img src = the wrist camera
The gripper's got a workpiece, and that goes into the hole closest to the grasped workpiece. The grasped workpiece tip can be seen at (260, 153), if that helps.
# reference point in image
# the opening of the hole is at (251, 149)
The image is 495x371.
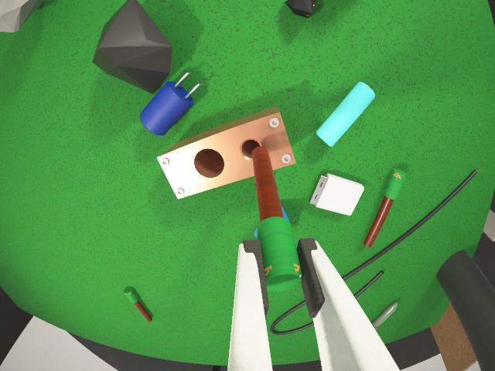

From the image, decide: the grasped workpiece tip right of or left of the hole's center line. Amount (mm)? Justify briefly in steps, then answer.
Tip at (260, 153), hole at (251, 149)
Gap along the axis ≈ 8.5 mm
Pushed straight in, it lands at (260, 149)
Its miss has a component of 9.4 px right
Scale that way ≈ 1.48 px/mm
Offset = 9.4 / 1.48 = 6.4 mm
Answer: 6.4 mm right
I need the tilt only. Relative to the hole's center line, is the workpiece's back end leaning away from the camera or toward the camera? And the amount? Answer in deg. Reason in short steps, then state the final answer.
Tip at (260, 153)
50 mm back along its center line: (270, 209)
If it were straight, that would be at (256, 189)
The difference has a component of 20.2 px away from the camera
At about 1.94 px/mm, that's 20.2 / 1.94 = 10.4 mm
Its back end leans asin(10.4 / 50) = 12° that way, so its tip points toward the camera
Answer: 12° away
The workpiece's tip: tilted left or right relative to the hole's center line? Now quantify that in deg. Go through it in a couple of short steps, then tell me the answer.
Tip at (260, 153)
50 mm back along its center line: (270, 209)
If it were straight, that would be at (256, 189)
The difference has a component of 17.5 px right
At about 2.21 px/mm, that's 17.5 / 2.21 = 7.9 mm
Its back end leans asin(7.9 / 50) = 9° that way, so its tip points left
Answer: 9° left
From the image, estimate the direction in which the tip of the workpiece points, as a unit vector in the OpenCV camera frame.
[-0.03, -0.62, 0.79]
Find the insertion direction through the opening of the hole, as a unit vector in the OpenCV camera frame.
[0.11, -0.42, 0.90]
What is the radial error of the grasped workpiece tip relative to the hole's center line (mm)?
6.4
